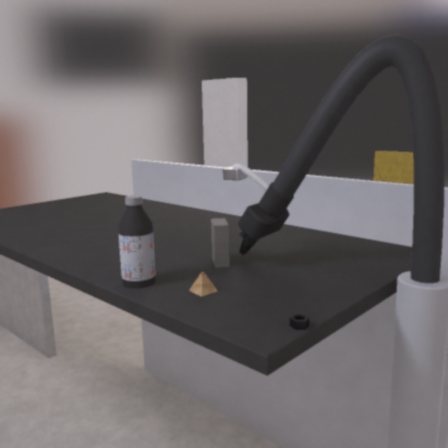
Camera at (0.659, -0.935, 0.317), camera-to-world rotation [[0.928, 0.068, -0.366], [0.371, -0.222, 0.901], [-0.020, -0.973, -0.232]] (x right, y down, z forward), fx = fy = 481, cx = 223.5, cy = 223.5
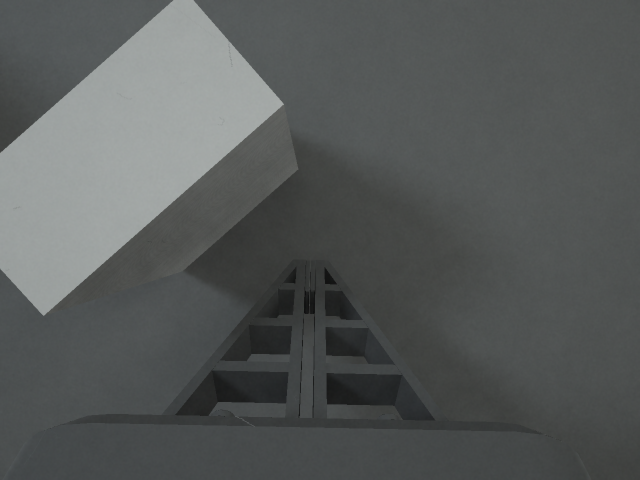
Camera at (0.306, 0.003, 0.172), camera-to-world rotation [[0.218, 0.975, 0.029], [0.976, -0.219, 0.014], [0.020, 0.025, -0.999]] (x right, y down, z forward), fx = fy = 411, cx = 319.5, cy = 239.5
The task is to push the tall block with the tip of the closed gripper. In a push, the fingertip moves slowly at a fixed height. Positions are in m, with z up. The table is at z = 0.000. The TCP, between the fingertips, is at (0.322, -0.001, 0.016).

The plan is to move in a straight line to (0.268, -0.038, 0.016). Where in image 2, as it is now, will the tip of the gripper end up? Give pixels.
(182, 153)

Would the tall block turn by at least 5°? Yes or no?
Yes

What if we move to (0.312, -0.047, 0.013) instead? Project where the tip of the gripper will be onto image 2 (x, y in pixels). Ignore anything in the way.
(187, 271)

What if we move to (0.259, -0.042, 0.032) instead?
(150, 120)
